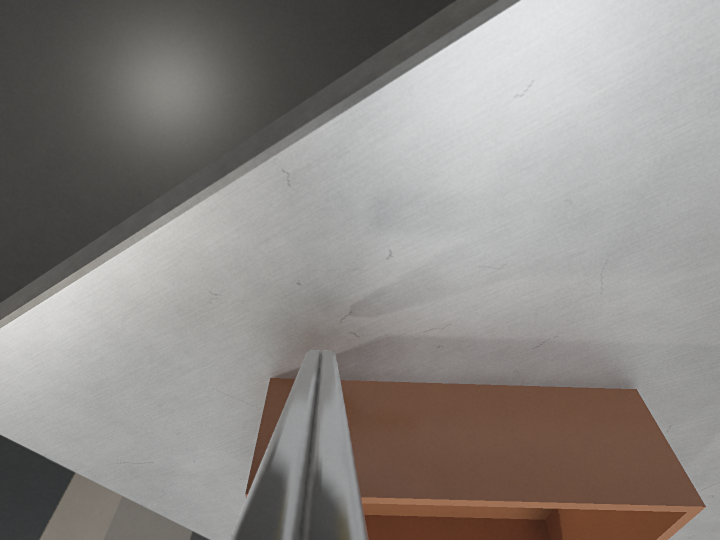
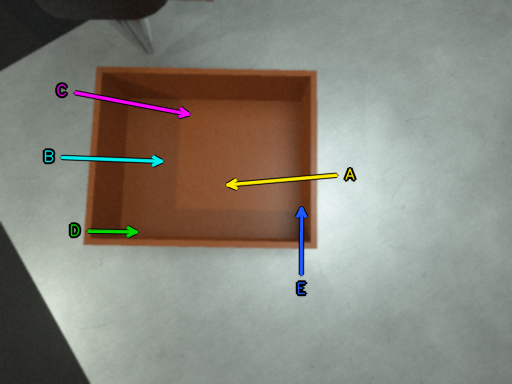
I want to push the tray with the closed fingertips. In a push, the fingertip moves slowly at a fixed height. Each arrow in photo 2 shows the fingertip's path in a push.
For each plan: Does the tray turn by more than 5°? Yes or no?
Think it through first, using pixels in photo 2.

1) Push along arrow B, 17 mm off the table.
Center of mass: (210, 163)
Path: (62, 157) to (161, 161)
The line of the push goes through the center of mass.
That leaves almost no lever to turn it.
Answer: No
